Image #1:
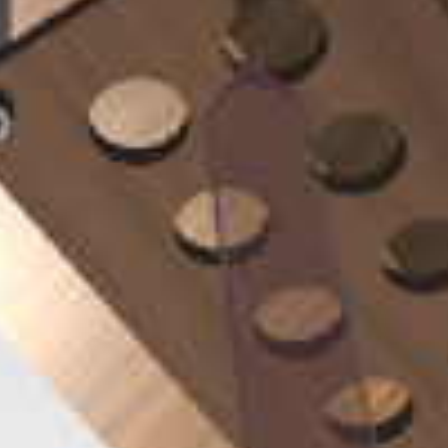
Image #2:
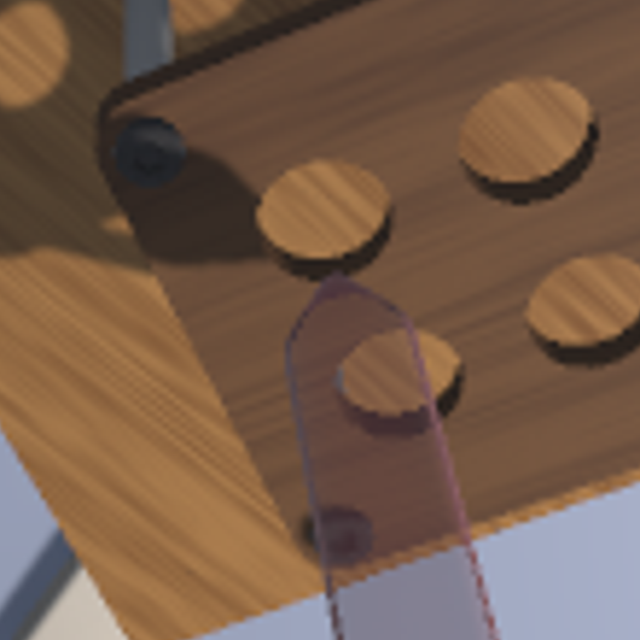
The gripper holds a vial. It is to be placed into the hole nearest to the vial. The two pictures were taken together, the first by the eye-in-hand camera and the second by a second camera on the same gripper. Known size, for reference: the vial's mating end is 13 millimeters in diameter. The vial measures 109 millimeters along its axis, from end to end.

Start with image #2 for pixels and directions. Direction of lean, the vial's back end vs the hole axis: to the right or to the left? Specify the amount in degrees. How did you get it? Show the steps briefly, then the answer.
Tip at (336, 287)
30 mm back along its center line: (376, 466)
If it were straight, that would be at (361, 464)
The difference has a component of 14.6 px to the right
At about 11.17 px/mm, that's 14.6 / 11.17 = 1.3 mm
Its back end leans asin(1.3 / 30) = 2° that way, so its tip points to the left
Answer: Right, 2 degrees

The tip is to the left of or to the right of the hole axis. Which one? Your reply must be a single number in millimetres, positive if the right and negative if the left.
0.2

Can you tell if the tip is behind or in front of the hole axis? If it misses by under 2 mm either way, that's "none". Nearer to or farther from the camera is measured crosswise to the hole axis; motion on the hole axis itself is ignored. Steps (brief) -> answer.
Image #2: tip at (336, 287), hole at (324, 222)
Image #1: tip at (247, 74), hole at (276, 41)
Let g be the gap along the axis, d the offset away from image #2's camera, and s the offset to the right in image #2
s ≈ 0.2 mm
In image #2 it looks 6.6 mm out along the axis: 0.5 g + 0.86 d = 6.6
In image #1 it looks -4.6 mm across the axis (right is positive): -1.0 d + 0.1 s = -4.6
Solving: g = 5.3 mm, d = 4.6 mm
Answer: Behind

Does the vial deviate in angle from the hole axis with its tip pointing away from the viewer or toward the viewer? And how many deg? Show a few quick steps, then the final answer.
Tip at (336, 287)
30 mm back along its center line: (376, 466)
If it were straight, that would be at (361, 464)
The difference has a component of 4.5 px away from the viewer
At about 9.01 px/mm, that's 4.5 / 9.01 = 0.5 mm
Its back end leans asin(0.5 / 30) = 1° that way, so its tip points toward the viewer
Answer: Toward, 1 degree
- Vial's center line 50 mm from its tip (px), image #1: (290, 333)
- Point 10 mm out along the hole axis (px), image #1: (284, 81)
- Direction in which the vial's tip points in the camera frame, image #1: [-0.02, -0.64, 0.77]
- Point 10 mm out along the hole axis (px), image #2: (332, 274)
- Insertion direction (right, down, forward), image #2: [-0.02, -0.61, 0.80]
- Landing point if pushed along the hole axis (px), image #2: (332, 260)
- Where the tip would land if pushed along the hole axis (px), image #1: (243, 54)

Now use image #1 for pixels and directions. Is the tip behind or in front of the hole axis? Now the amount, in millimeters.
Behind, 0.8 mm
